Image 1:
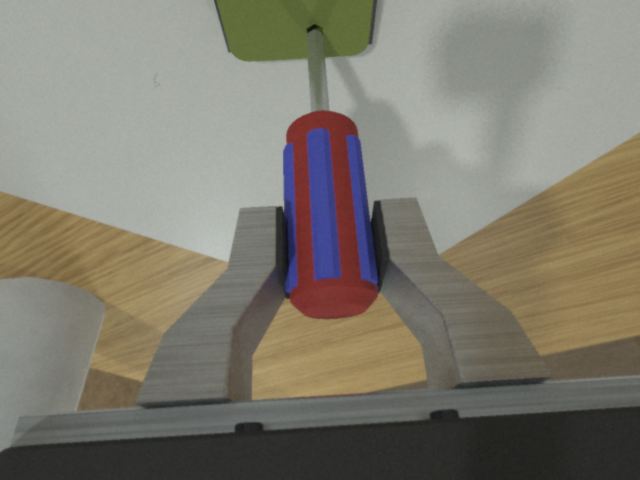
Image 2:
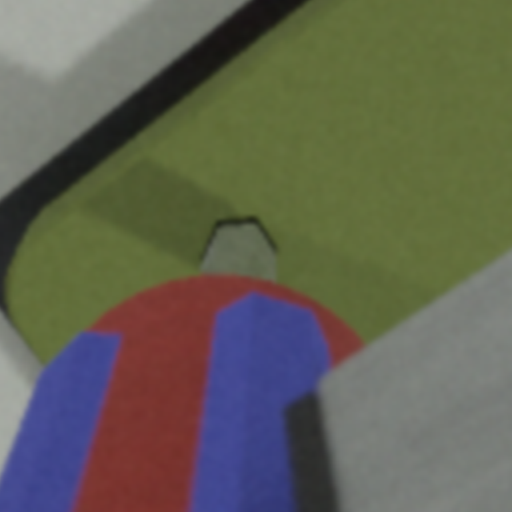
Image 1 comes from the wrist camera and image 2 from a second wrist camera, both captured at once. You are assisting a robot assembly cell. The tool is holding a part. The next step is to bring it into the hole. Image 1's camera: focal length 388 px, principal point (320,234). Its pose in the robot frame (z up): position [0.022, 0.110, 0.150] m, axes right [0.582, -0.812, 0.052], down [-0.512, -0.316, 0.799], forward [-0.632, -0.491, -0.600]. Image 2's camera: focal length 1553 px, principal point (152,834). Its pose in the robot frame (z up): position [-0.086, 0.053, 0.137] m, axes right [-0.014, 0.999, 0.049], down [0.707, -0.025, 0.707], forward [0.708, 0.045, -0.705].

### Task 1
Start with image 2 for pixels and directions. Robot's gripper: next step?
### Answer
It's lined up and straight, so slide it straight in.
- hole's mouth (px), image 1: (314,32)
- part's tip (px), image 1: (314,36)
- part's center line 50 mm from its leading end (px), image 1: (323,154)
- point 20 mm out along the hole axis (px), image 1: (318,74)
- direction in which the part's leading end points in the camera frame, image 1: [-0.06, -0.91, 0.42]
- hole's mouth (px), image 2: (239,253)
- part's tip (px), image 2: (239,257)
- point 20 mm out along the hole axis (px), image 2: (231,329)
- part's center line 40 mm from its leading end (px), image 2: (221,438)
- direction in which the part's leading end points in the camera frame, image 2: [0.07, -0.58, 0.81]
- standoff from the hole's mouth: 1.8 mm
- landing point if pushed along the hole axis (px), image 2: (240,250)
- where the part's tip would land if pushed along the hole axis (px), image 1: (314,32)
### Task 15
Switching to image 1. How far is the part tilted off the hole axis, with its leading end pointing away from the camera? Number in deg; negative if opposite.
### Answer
0
